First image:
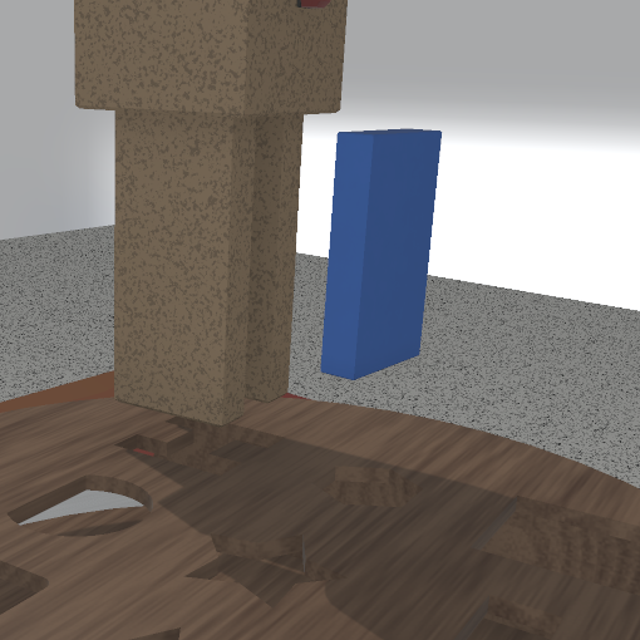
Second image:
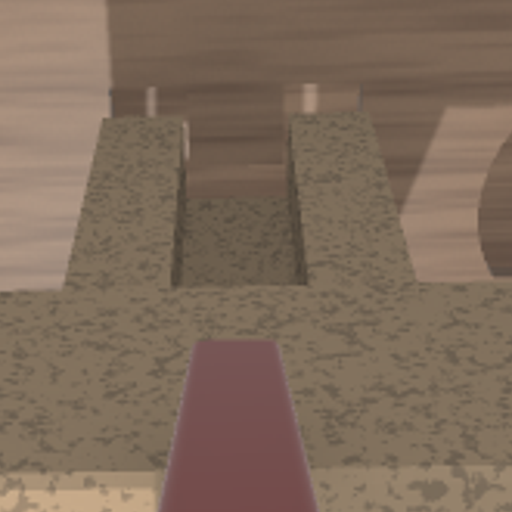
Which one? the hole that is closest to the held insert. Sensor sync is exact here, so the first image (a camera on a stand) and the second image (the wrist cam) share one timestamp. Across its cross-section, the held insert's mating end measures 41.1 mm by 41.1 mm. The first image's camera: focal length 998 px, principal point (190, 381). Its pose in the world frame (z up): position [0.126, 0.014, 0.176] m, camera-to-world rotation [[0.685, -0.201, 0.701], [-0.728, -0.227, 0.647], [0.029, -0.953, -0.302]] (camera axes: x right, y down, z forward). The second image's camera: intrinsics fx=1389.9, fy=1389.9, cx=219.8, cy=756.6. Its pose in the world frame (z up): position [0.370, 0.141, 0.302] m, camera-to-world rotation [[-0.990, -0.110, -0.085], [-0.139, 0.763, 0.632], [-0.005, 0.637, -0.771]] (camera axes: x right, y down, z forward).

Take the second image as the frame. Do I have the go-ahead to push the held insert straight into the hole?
Yes. It's lined up and straight, so slide it straight in.
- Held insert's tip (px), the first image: (202, 398)
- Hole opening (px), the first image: (201, 441)
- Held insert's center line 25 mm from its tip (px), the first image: (204, 324)
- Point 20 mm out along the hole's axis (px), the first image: (203, 383)
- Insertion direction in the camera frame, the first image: [-0.03, 0.95, 0.30]
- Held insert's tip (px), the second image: (237, 245)
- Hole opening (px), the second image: (237, 214)
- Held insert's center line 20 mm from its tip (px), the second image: (238, 292)
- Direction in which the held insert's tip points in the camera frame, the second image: [0.00, -0.64, 0.77]
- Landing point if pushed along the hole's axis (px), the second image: (237, 215)
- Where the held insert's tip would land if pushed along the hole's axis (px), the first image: (201, 441)
